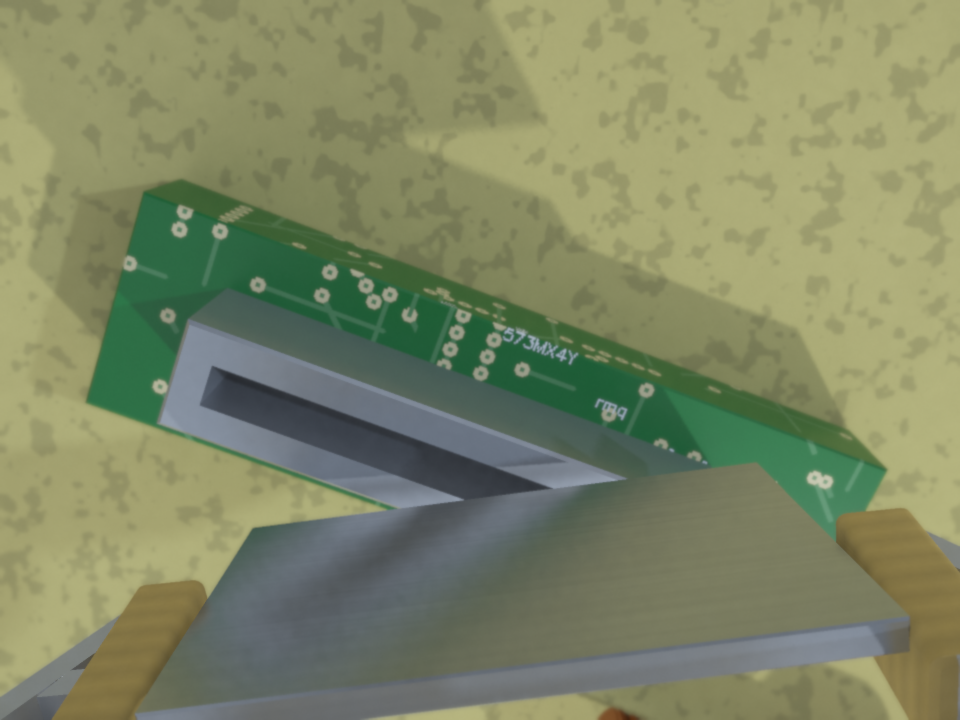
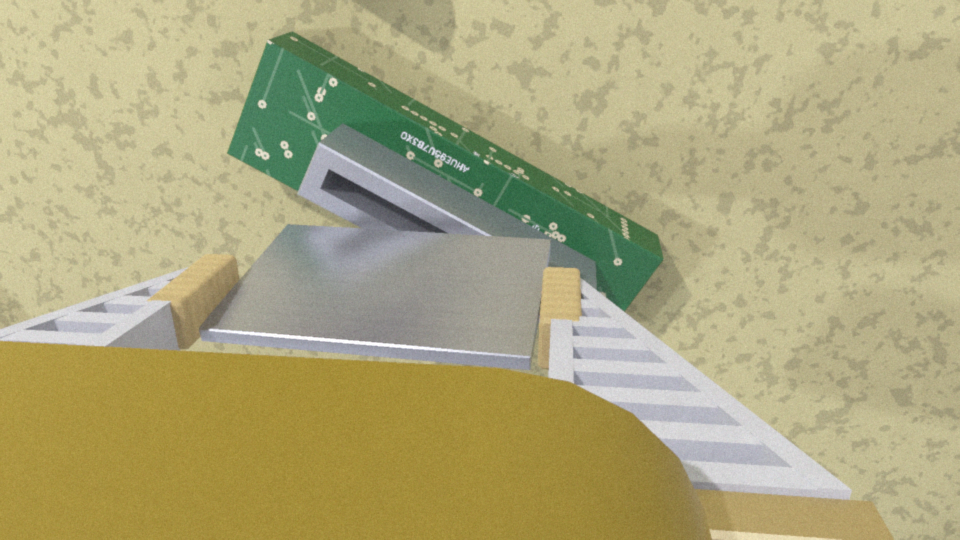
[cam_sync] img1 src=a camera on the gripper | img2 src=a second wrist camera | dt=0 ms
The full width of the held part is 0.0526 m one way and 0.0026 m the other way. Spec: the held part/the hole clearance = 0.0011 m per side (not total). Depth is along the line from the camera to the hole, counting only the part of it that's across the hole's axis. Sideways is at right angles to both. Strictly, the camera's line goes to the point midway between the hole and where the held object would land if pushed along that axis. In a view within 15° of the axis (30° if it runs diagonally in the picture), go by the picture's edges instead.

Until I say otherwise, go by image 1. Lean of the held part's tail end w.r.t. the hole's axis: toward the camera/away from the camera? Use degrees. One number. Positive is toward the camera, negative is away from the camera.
6.0
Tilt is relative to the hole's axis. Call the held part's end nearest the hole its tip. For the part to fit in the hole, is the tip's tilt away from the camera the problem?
Yes
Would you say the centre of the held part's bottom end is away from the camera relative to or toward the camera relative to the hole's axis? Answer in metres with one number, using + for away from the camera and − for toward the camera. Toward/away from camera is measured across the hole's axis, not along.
0.002
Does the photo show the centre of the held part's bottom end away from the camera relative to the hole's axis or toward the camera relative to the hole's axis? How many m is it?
0.002 m away
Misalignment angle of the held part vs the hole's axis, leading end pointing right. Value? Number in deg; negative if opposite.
-1.2
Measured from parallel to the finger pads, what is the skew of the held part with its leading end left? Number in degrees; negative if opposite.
3.3
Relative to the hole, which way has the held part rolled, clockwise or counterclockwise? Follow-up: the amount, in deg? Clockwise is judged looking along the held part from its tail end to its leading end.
28.4° counterclockwise
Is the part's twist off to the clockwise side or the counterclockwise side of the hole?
counterclockwise
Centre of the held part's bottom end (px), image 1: x=504, y=506
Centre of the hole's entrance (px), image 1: x=450, y=473
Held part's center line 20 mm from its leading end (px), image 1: x=512, y=586
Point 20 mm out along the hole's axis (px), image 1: x=439, y=565
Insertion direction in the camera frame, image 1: [0.02, -0.29, 0.96]
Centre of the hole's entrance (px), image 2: x=446, y=244
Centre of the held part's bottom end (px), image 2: x=415, y=236
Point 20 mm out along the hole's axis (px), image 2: x=427, y=290
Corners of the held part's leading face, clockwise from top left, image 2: x=287, y=223, x=550, y=239, x=550, y=251, x=290, y=235
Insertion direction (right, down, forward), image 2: [0.13, -0.43, 0.89]
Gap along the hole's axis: 0.003 m
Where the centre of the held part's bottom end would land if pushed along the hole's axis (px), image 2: x=419, y=230
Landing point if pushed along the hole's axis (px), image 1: x=504, y=492
